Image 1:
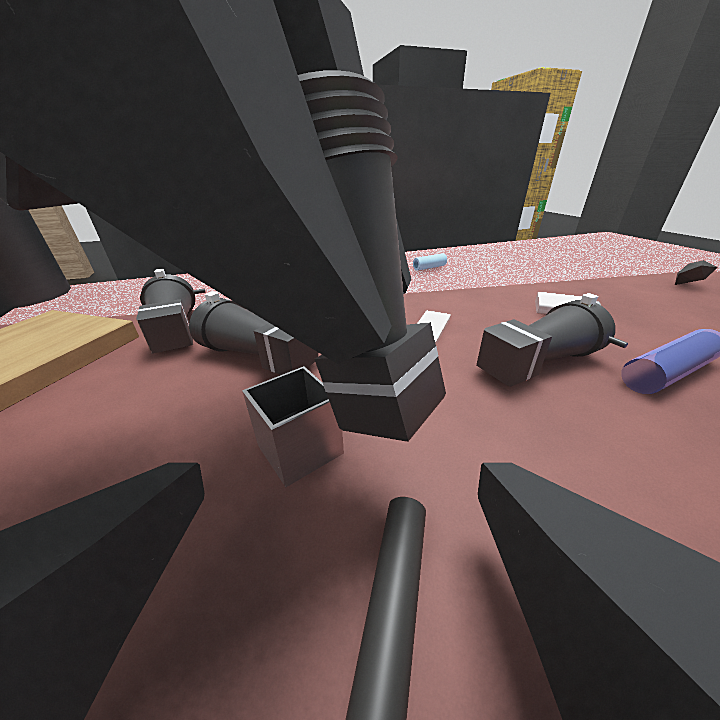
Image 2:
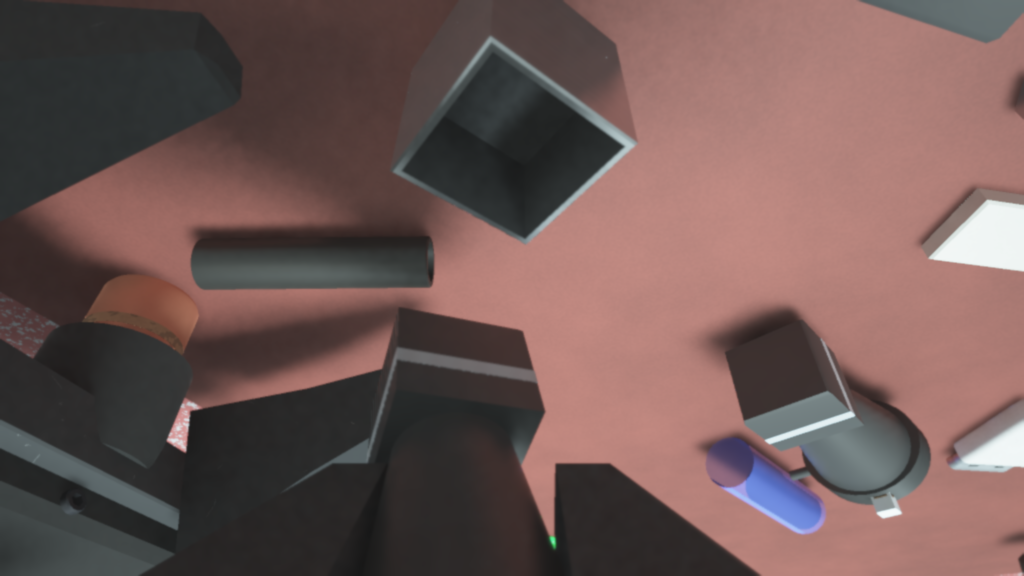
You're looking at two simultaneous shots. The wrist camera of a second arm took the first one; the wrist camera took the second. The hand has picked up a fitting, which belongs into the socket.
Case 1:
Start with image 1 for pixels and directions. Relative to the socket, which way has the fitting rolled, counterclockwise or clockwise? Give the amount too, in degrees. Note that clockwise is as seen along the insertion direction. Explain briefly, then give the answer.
Across its tip, its midline runs from [364, 410] to [427, 417]
Matched to the socket, that would run from [372, 405] to [420, 424]
So it's rolled about 17° counterclockwise
Answer: counterclockwise, 17 degrees
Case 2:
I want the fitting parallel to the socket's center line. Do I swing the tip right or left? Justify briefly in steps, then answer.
Tip at [393, 414]
10 mm back along its center line: [385, 383]
If it were straight, that would be at [395, 386]
The difference has a component of 8.1 px left
At about 3.53 px/mm, that's 8.1 / 3.53 = 2.3 mm
Its rear end leans asin(2.3 / 10) = 13° that way, so its tip points right
Answer: left
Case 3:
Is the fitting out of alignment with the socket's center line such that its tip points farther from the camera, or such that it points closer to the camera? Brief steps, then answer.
Tip at [393, 414]
10 mm back along its center line: [385, 383]
If it were straight, that would be at [395, 386]
The difference has a component of 5.7 px farther from the camera
At about 2.22 px/mm, that's 5.7 / 2.22 = 2.6 mm
Its rear end leans asin(2.6 / 10) = 15° that way, so its tip points closer to the camera
Answer: closer
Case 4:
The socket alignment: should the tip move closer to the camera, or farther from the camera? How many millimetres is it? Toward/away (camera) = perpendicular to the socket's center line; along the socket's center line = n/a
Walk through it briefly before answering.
Image 1: tip at [393, 414], socket at [289, 393]
Image 2: tip at [445, 365], socket at [511, 158]
Let g be the gap along the axis, d the offset away from image 1's camera, and s the offset to the right in image 1
s ≈ 33.3 mm
In image 1 it looks -11.8 mm out along the axis: 0.8 g + 0.59 d - 0.1 s = -11.8
In image 2 it looks -12.2 mm across the axis (right is positive): 0.92 d + 0.39 s = -12.2
Solving: g = 9.6 mm, d = -27.4 mm
Answer: farther, 27.4 mm
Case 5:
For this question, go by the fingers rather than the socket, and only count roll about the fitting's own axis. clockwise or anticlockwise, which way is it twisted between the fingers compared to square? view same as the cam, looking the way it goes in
clockwise
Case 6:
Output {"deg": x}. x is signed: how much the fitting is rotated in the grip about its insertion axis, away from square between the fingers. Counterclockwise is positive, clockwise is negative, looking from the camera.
{"deg": -19}
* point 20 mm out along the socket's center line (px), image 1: [281, 346]
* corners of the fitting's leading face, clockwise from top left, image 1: [342, 430], [383, 393], [444, 397], [408, 441]
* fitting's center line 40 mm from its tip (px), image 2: [460, 549]
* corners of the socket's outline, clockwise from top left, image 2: [492, 51], [625, 146], [525, 239], [401, 171]
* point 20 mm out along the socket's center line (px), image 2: [510, 255]
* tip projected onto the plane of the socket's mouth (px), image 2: [449, 325]
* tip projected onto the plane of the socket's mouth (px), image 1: [392, 437]
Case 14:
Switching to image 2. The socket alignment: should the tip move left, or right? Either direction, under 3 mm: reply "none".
right
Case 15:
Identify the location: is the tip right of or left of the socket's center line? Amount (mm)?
left, 8.8 mm
